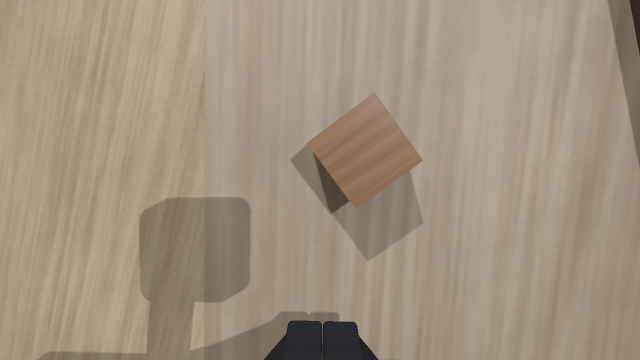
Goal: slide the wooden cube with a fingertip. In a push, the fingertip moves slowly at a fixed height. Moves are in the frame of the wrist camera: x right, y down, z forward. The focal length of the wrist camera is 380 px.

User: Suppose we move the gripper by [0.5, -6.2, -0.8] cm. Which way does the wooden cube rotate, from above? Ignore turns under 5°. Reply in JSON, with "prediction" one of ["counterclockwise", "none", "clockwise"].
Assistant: {"prediction": "clockwise"}
